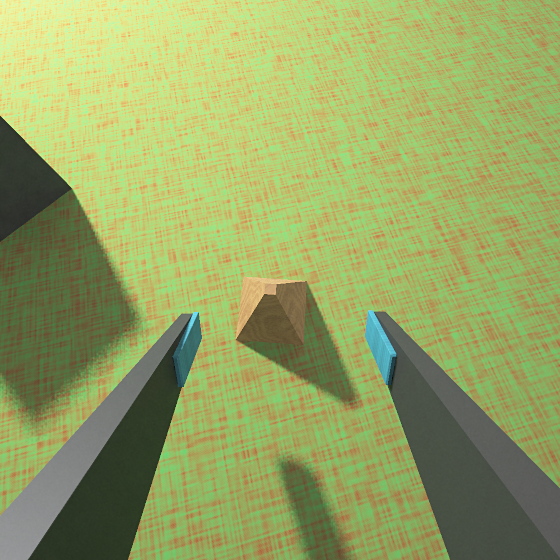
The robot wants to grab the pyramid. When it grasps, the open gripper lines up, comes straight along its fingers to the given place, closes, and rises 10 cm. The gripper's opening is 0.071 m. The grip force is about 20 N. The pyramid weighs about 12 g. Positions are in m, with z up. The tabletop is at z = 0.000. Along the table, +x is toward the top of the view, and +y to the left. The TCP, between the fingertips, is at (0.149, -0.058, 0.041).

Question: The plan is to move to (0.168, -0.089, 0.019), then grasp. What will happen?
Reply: A finger hits the pyramid on the way in.
